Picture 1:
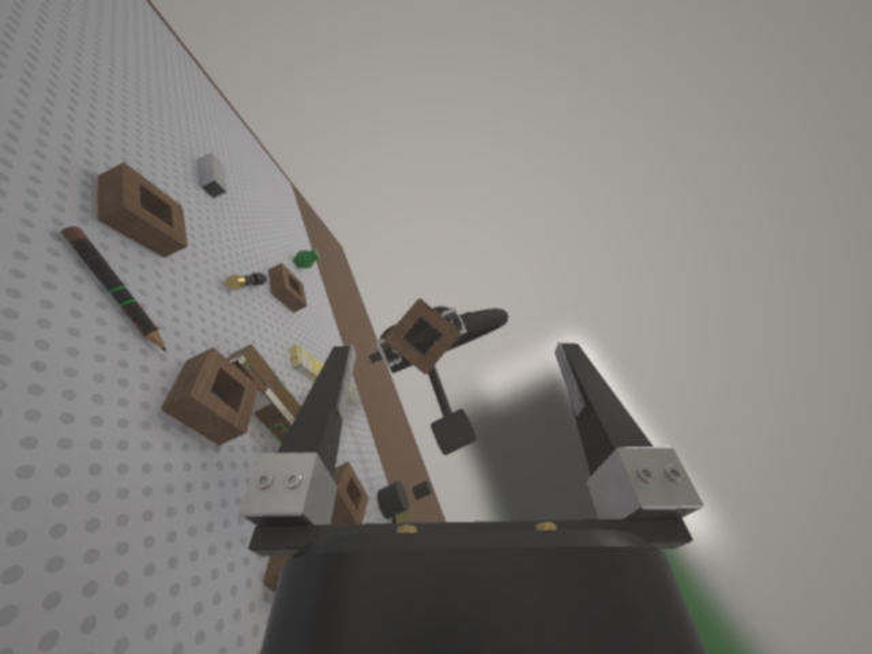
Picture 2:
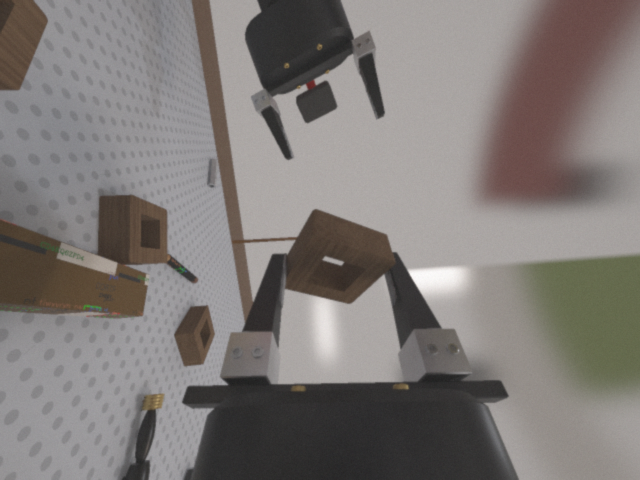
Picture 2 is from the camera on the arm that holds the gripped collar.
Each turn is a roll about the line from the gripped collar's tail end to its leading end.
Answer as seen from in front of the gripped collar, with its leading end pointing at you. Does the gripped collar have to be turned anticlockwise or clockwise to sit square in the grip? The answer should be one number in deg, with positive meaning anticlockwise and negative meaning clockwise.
-25.5

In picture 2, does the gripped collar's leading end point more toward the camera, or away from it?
away
